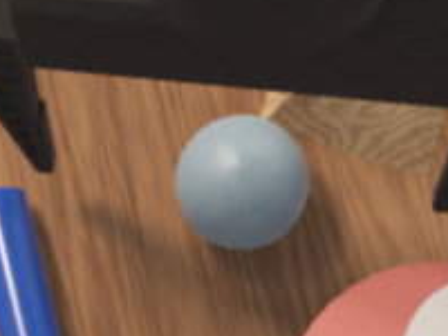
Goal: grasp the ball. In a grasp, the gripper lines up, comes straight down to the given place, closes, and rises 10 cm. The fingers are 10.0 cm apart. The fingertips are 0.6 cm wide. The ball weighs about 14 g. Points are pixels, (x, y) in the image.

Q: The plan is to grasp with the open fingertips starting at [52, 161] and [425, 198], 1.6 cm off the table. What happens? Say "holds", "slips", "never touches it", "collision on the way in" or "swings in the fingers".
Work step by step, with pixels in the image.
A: Way in: clear.
The fingers overlap it by 1.9 cm from their tips.
Width at the pads: 3.4 cm
Once gripped, the pads press on it head-on.
Weight: about 14 g
Center of mass: [242, 182], 0.1 cm horizontally from the middle of where it's gripped
The pads can hold that.
Answer: holds
